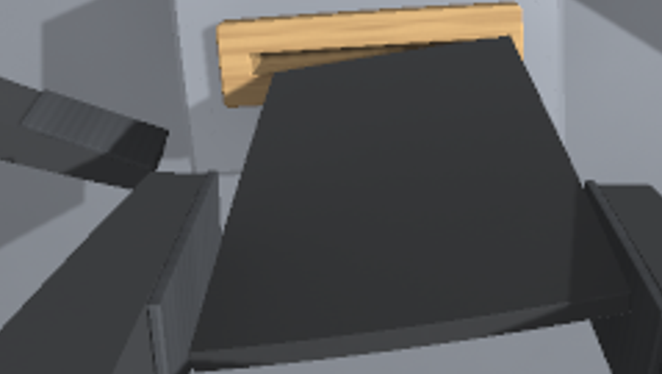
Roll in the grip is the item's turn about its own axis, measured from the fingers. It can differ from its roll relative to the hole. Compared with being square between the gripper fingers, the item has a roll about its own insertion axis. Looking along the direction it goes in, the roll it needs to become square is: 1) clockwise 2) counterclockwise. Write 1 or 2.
1
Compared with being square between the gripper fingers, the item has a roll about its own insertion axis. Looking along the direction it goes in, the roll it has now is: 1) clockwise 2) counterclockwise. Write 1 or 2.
2
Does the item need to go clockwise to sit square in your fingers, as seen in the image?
Yes
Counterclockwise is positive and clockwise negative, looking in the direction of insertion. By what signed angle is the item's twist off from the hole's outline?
+6°
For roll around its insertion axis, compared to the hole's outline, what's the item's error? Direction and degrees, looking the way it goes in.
Counterclockwise 6°
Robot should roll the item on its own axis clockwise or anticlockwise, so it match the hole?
clockwise
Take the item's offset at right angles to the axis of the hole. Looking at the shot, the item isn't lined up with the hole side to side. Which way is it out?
Right
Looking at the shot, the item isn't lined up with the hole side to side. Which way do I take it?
Left
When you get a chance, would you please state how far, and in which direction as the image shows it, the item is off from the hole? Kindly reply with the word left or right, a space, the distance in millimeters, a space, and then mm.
right 4 mm
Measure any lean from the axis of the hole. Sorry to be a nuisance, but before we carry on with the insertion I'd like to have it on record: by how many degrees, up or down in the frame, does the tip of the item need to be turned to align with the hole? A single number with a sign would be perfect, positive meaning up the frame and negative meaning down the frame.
-7°
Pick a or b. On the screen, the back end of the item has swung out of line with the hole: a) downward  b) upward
a
